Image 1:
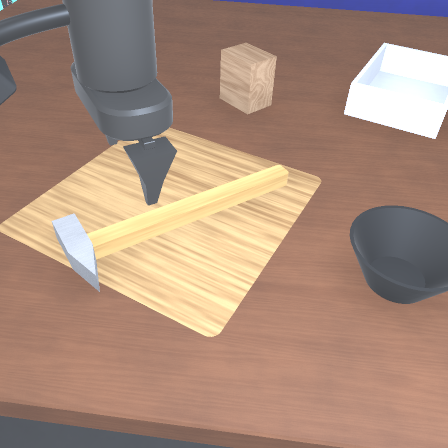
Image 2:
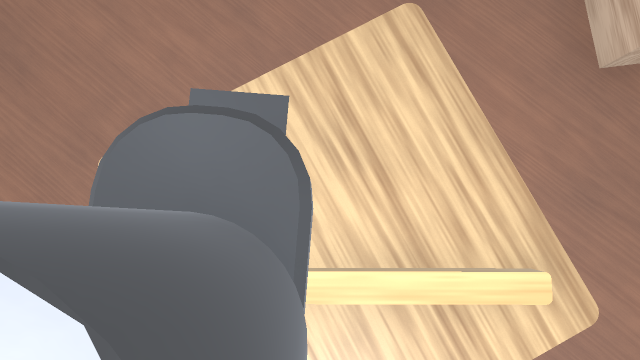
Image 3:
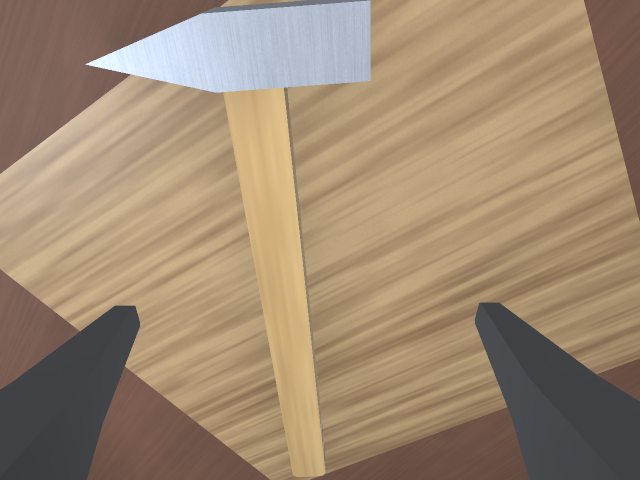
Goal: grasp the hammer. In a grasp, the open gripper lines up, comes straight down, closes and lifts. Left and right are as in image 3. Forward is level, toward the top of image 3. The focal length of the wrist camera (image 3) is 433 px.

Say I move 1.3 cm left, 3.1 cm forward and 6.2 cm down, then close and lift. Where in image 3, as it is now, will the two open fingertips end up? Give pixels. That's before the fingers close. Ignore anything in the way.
(139, 141) and (405, 141)

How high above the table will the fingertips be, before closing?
0.7 cm

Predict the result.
It's held firmly, and lifts cleanly.

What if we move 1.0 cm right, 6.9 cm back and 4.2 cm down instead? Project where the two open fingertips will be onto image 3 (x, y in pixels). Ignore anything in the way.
(222, 365) and (439, 362)

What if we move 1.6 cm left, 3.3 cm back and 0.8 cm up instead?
(103, 411) and (417, 406)
